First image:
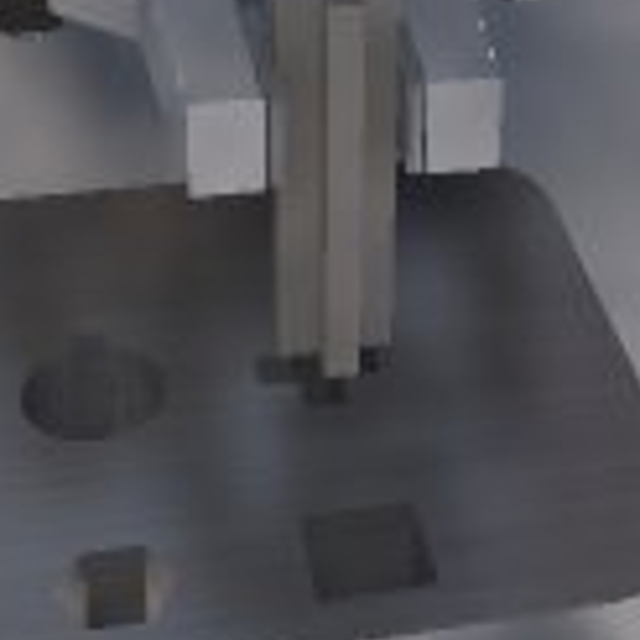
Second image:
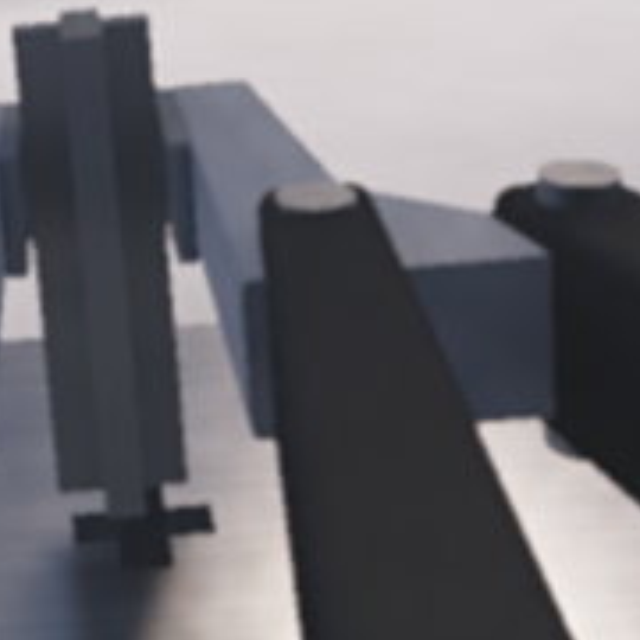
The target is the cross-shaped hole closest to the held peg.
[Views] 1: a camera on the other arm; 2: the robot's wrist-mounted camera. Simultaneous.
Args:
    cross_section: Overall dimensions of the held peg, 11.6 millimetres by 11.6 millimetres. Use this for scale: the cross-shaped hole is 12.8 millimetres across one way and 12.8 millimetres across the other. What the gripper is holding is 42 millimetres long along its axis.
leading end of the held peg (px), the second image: (122, 478)
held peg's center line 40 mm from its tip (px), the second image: (82, 46)
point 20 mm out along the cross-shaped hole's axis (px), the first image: (317, 207)
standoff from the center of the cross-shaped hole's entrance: 4.0 mm
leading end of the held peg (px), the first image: (332, 339)
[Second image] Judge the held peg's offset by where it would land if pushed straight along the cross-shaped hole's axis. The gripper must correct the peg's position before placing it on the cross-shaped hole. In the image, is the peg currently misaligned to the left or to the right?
To the left
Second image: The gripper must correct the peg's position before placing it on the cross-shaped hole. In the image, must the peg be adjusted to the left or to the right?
To the right
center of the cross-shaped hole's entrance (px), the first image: (317, 365)
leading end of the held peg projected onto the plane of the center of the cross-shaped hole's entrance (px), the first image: (332, 369)
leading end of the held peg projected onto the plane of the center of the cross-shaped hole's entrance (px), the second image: (126, 517)
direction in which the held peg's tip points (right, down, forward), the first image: [-0.06, 0.84, 0.54]
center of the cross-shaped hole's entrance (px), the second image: (142, 523)
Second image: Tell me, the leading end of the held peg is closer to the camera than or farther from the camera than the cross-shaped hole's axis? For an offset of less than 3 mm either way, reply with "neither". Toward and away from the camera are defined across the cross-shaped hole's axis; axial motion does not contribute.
neither
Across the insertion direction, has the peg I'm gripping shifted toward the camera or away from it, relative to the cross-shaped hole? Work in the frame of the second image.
It has shifted away from the camera.
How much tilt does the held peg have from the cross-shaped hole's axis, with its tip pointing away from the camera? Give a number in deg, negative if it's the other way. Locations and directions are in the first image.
0
